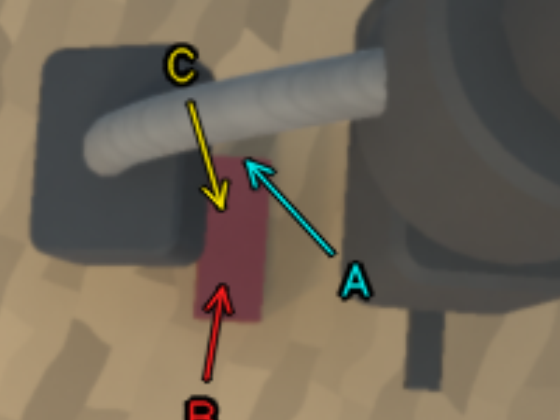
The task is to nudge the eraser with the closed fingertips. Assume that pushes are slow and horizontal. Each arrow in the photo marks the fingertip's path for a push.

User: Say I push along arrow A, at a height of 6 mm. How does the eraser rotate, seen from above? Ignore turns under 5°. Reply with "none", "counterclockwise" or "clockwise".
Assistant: counterclockwise
